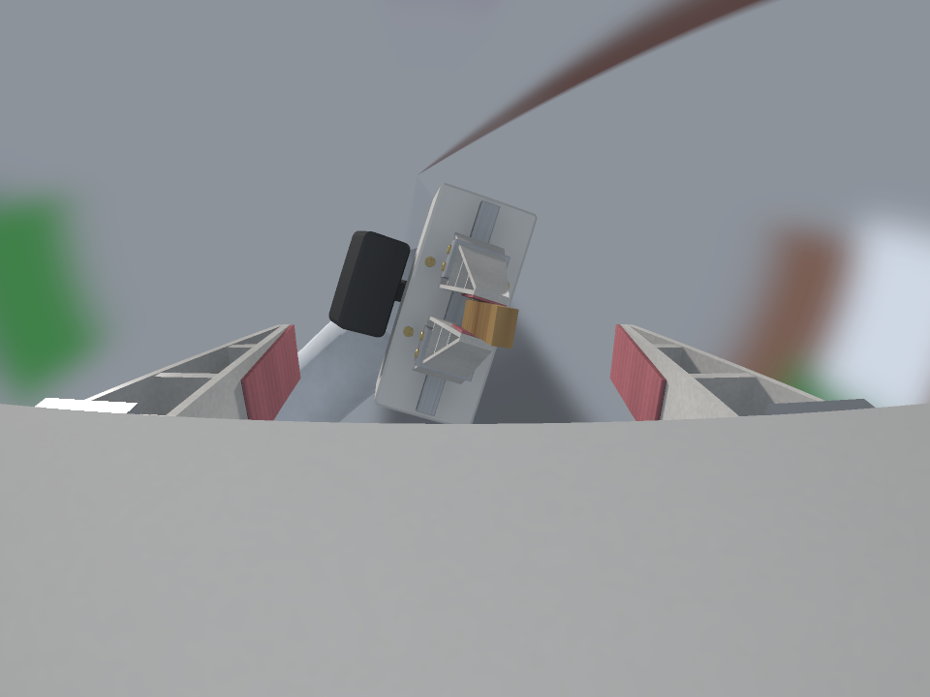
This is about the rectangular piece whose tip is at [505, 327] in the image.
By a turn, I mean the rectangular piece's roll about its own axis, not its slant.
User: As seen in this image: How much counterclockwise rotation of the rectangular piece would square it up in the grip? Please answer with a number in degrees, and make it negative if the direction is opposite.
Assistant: -8.5
